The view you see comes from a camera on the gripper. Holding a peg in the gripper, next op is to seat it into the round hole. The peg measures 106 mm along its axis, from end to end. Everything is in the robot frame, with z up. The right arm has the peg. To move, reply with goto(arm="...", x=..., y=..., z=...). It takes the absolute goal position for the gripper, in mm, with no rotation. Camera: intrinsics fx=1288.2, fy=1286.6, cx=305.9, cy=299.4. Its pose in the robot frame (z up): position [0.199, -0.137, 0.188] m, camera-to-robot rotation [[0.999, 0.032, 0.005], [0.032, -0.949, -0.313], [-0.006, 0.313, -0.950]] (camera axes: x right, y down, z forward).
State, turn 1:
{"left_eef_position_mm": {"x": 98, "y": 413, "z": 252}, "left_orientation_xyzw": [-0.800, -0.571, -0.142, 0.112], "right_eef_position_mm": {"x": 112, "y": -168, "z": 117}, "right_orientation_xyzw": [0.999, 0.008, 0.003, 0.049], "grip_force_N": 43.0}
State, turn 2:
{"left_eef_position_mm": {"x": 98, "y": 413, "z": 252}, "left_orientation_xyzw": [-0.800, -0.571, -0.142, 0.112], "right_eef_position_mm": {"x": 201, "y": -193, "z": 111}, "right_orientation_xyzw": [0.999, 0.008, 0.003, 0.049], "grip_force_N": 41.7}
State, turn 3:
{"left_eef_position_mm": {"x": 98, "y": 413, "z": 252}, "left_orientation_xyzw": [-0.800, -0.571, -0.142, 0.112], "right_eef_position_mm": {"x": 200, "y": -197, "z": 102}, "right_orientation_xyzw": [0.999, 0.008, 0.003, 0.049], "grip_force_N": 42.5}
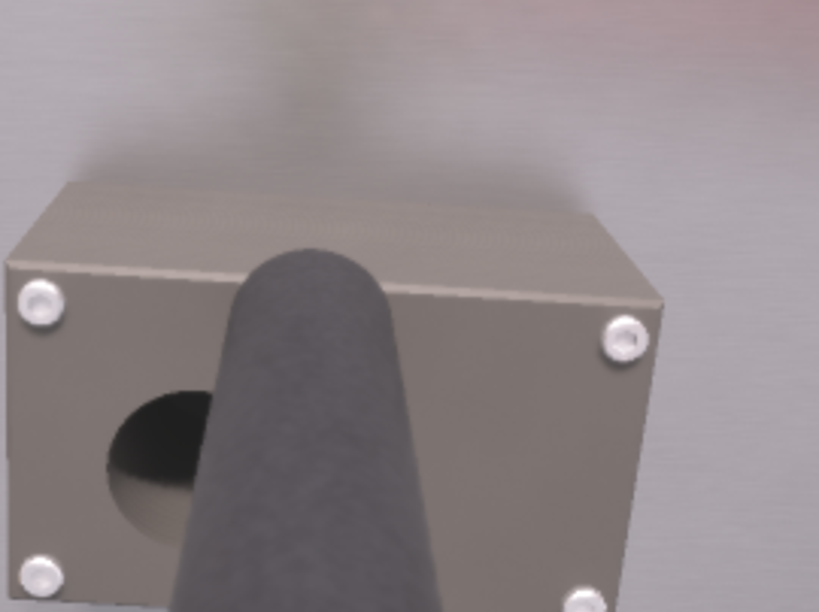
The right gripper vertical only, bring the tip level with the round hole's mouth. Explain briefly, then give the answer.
Now at {"x": 200, "y": -197, "z": 102}
Move by {"x": 0, "y": 0, "z": -3}
x: 200 + 0 = 200
y: -197 + 0 = -197
z: 102 - 3 = 99
Answer: goto(arm="right", x=200, y=-197, z=99)
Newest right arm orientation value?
[0.999, 0.008, 0.003, 0.049]
